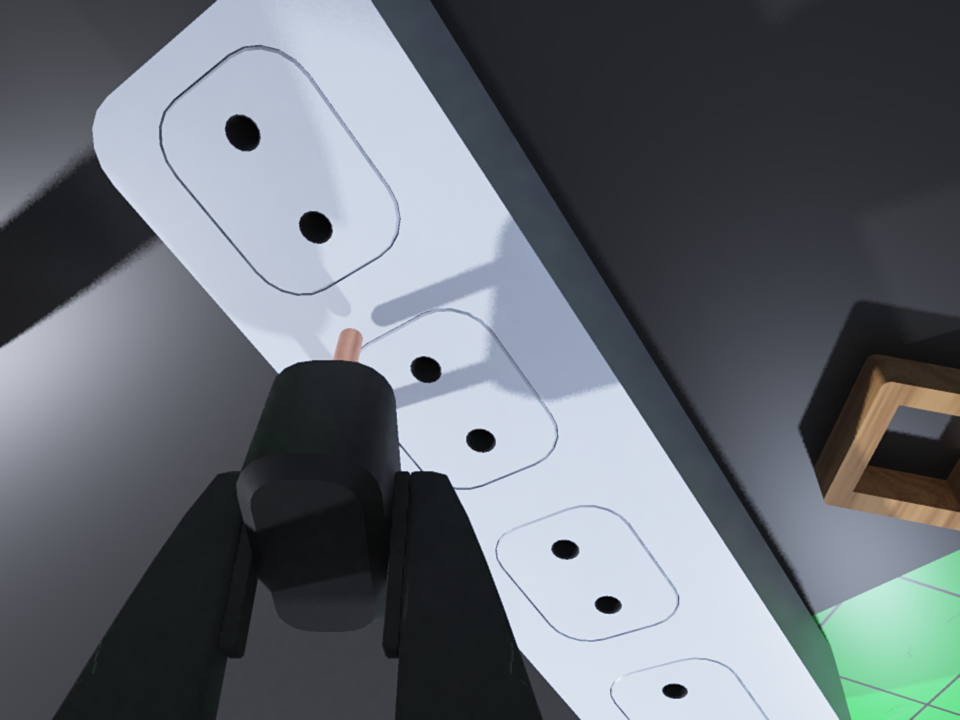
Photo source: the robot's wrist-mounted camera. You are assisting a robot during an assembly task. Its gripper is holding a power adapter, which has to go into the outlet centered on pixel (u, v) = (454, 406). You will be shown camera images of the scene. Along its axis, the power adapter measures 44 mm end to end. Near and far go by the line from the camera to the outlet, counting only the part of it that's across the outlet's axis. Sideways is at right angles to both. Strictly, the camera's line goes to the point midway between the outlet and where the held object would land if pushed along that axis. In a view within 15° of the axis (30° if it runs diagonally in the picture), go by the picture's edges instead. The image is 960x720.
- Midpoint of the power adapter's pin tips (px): (356, 378)
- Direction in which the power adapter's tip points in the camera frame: [0.00, -0.58, 0.81]
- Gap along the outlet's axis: 3 mm
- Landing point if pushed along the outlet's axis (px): (360, 370)
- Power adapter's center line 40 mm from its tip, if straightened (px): (277, 528)
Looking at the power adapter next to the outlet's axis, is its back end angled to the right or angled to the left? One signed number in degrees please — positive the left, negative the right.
-9.4
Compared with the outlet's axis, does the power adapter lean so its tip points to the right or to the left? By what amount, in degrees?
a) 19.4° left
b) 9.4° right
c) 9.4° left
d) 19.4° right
c
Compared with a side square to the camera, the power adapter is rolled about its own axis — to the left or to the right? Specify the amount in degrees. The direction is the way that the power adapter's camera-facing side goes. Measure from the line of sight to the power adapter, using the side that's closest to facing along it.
Left, 14.8°
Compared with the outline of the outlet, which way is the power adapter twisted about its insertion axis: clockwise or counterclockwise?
It's twisted clockwise.
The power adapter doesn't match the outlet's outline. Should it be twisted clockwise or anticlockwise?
anticlockwise
